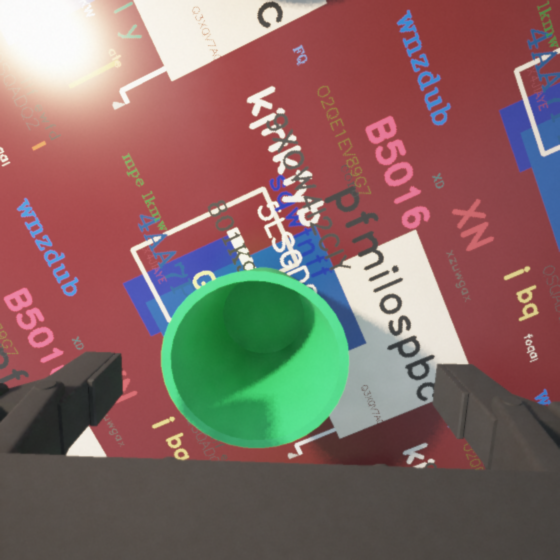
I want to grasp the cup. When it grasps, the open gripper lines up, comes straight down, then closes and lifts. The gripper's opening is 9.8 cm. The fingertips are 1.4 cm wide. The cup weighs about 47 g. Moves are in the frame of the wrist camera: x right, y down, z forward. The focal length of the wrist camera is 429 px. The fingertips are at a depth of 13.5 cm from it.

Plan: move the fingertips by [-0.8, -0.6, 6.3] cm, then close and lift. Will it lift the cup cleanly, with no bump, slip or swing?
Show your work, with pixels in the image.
Open fingertips: [156, 330] and [368, 337]
Their height above the table: 3.5 cm
Way in: clear.
The fingers overlap it by 3.5 cm from their tips.
Width at the pads: 6.7 cm
Once gripped, the pads press on it head-on.
Weight: about 47 g
Center of mass: [260, 332], 0.0 cm horizontally from the middle of where it's gripped
The pads can hold that.
Answer: Yes

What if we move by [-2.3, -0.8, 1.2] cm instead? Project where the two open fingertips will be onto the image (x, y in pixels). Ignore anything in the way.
[69, 342] and [355, 352]

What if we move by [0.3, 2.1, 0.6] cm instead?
[137, 433] and [435, 443]

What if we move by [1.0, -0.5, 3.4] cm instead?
[180, 340] and [428, 348]

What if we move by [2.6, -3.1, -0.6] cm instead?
[203, 273] and [528, 283]

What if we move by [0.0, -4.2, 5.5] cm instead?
[168, 252] and [389, 259]

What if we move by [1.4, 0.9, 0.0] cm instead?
[167, 400] and [478, 411]

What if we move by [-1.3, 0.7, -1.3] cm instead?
[61, 408] and [406, 419]

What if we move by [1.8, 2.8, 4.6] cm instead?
[204, 416] and [437, 424]
